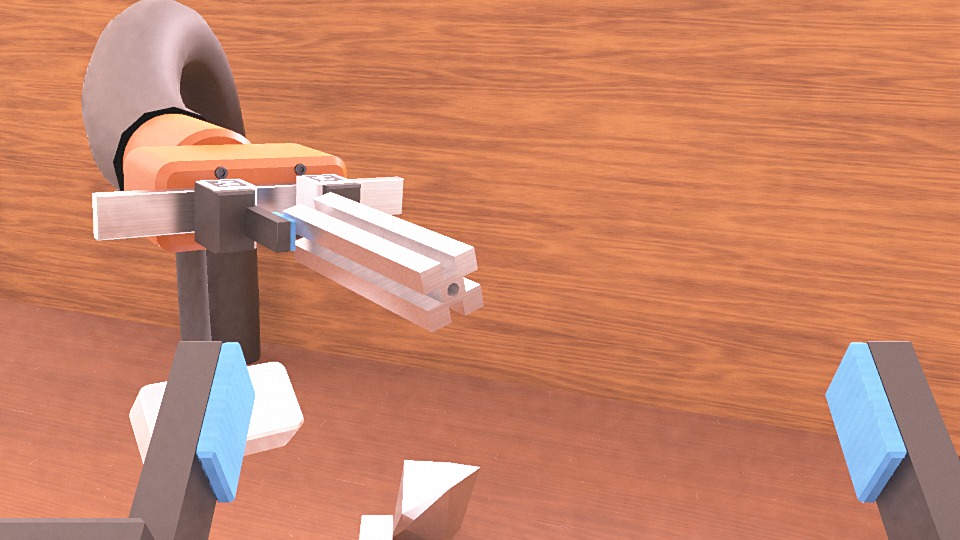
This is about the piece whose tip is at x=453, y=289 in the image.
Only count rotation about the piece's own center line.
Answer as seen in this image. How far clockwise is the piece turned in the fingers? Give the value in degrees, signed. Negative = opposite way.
-16.6
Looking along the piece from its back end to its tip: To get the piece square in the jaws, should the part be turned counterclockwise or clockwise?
Counterclockwise
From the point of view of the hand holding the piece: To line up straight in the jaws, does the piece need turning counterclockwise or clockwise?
Counterclockwise
